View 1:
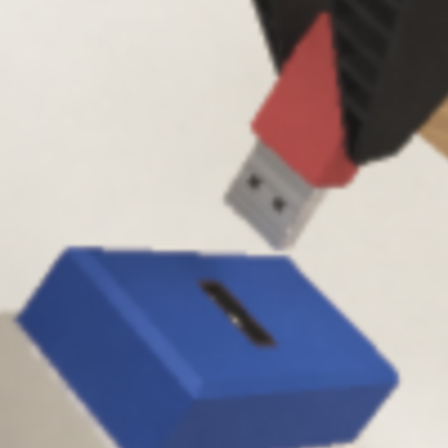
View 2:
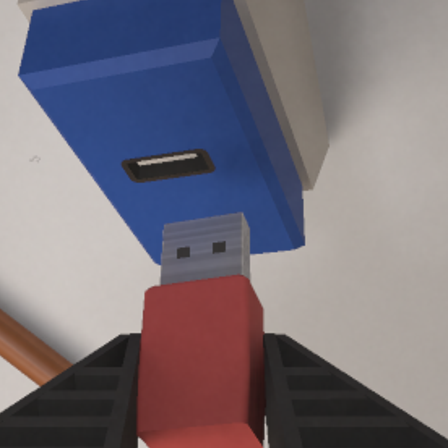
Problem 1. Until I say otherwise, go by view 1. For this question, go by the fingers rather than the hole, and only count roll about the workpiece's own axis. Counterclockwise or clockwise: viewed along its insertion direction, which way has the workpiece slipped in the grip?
It has slipped counterclockwise in the grip.
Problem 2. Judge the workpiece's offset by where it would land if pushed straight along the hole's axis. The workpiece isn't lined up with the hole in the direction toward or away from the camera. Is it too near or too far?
Too far
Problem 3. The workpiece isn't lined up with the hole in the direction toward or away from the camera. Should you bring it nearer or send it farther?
Nearer
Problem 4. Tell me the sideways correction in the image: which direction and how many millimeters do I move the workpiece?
Right, 5.4 mm
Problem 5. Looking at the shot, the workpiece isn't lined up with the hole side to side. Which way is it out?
Left
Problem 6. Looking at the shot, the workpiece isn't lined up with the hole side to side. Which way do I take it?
Right
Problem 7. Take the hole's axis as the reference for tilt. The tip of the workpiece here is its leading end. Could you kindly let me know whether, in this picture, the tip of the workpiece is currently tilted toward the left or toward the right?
The tip is tilted toward the right.
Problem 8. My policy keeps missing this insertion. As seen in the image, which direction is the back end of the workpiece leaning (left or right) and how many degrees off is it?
Left, 3 degrees
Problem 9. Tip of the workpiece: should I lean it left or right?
Left.
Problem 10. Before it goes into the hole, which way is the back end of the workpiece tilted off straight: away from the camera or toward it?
The back end is tilted 3° toward the camera.
